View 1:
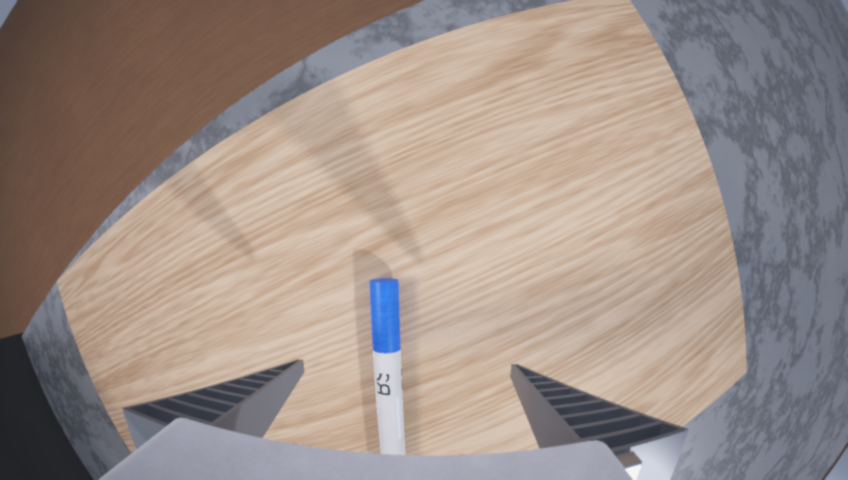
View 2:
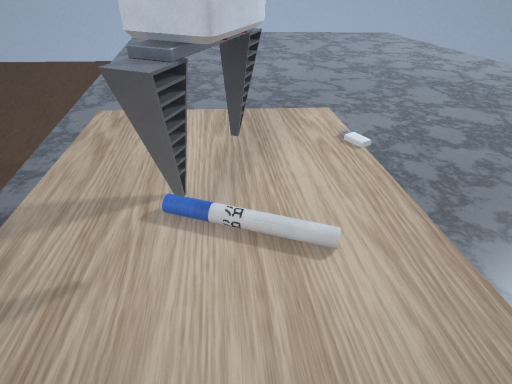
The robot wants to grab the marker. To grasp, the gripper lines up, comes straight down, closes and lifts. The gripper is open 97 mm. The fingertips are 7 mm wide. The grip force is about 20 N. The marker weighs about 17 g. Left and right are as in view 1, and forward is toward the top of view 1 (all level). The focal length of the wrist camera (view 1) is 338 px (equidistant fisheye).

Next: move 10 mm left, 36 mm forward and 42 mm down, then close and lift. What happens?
It's held firmly, and lifts cleanly.

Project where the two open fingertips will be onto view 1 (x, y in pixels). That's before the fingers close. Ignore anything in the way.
(308, 279) and (478, 281)

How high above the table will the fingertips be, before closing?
6 mm

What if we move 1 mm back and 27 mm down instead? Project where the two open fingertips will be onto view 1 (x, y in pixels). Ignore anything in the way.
(320, 348) and (499, 351)

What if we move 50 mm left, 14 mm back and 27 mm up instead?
(193, 401) and (397, 431)

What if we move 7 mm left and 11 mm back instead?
(294, 384) and (495, 391)

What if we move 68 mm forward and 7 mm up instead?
(290, 222) and (521, 223)

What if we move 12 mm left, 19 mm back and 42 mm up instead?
(248, 443) and (498, 461)

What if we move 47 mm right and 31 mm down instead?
(407, 349) and (576, 343)

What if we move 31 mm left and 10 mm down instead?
(256, 352) and (442, 364)
